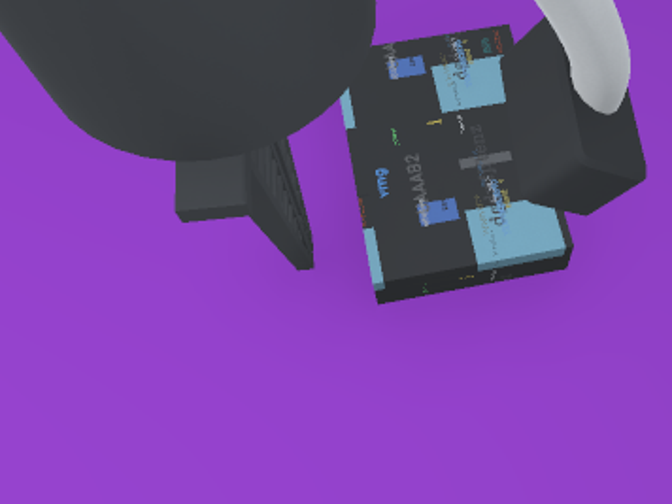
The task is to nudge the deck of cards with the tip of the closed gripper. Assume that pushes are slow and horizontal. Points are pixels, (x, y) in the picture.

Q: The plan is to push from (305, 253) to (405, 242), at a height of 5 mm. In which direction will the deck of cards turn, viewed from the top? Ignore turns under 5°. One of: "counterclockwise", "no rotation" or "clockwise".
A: counterclockwise
